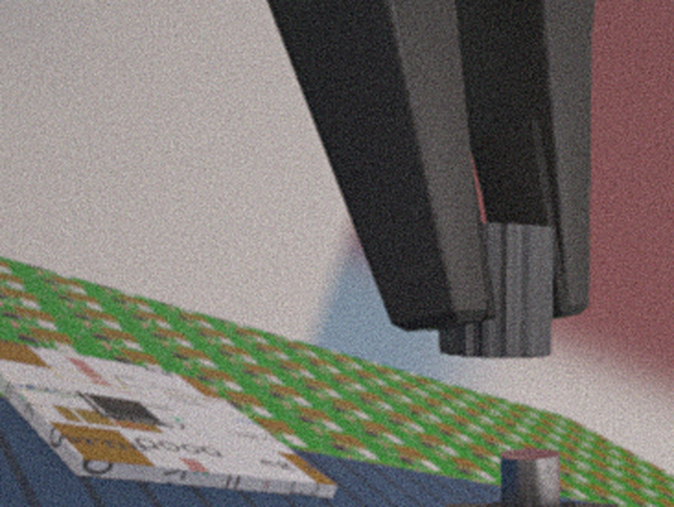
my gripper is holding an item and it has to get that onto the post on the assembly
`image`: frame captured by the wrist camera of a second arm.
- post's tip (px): (529, 453)
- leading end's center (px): (495, 353)
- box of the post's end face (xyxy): [499, 448, 559, 459]
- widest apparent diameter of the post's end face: 60 px
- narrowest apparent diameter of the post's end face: 12 px
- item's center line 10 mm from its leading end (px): (495, 281)
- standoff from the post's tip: 15.0 mm
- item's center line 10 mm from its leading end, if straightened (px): (493, 281)
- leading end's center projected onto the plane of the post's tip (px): (498, 455)
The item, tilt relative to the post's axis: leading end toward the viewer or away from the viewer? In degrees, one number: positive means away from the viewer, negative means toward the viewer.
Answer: 1
